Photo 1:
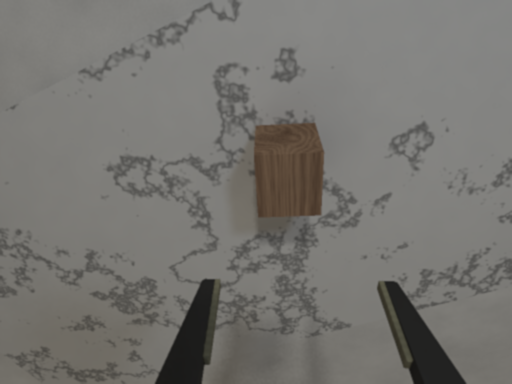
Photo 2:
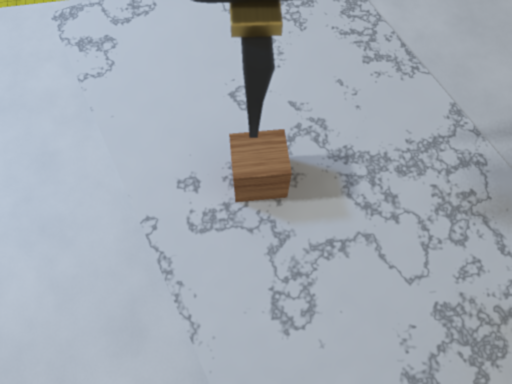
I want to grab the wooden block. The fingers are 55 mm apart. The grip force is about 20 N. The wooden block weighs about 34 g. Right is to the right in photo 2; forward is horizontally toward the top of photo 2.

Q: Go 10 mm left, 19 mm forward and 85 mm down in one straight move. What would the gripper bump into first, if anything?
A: The wooden block
